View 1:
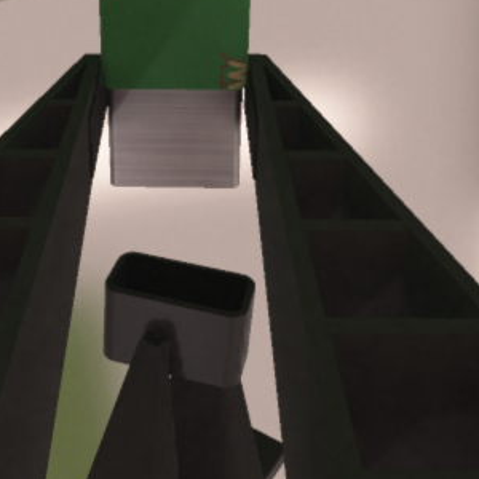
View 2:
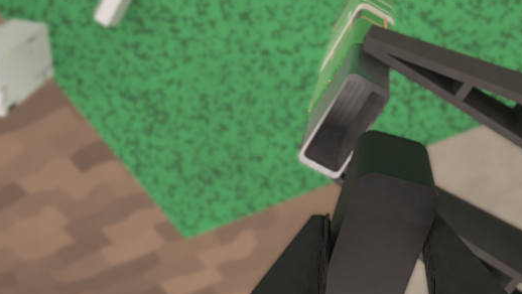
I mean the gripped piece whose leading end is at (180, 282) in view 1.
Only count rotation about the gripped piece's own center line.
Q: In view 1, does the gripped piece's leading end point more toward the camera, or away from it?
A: toward
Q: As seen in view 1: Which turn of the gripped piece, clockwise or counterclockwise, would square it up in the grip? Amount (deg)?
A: clockwise, 18 degrees
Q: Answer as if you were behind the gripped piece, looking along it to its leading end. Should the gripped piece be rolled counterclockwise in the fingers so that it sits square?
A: yes
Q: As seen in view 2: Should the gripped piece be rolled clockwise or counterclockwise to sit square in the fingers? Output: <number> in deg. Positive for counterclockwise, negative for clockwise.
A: 18
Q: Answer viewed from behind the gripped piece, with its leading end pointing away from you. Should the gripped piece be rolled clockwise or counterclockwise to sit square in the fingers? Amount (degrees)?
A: counterclockwise, 18 degrees
